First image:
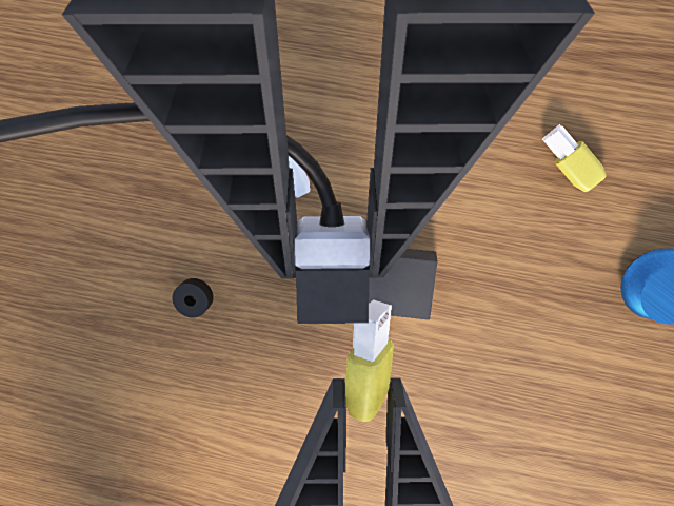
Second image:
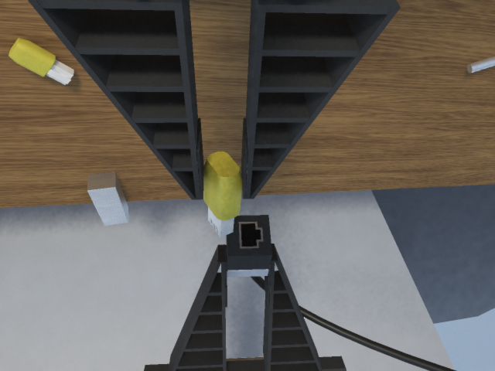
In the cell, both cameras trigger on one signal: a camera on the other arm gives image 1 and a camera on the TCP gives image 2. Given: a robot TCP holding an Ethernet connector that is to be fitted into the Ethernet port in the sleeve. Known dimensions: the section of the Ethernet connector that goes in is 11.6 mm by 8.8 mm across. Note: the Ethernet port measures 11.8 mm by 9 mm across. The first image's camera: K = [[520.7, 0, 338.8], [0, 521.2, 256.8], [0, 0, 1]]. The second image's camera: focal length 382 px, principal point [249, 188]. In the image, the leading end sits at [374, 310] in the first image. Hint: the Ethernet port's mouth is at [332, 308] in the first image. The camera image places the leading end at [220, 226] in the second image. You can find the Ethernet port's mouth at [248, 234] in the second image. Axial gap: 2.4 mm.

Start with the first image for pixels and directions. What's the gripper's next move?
Swing the Ethernet connector's tail end 3 degrees right and 9 degrees towards the camera, pivoting on its leading end. Twist it 29 degrees clockwise, as seen from its tail end. Shift the Ethernet connector 0.013 m left and 0.004 m towards the camera. Then guide it straight in.
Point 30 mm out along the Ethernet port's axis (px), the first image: [333, 394]
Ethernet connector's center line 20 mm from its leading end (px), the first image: [370, 361]
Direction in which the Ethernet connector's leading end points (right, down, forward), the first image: [0.04, -0.89, -0.45]
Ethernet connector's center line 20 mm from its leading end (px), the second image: [221, 197]
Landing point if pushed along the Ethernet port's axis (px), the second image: [220, 228]
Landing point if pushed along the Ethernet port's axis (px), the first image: [374, 303]
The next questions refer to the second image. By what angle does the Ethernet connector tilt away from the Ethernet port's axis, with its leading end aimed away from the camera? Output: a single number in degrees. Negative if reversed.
-9
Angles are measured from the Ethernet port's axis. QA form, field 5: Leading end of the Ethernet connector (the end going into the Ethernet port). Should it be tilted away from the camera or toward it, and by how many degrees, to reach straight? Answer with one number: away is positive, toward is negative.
9°
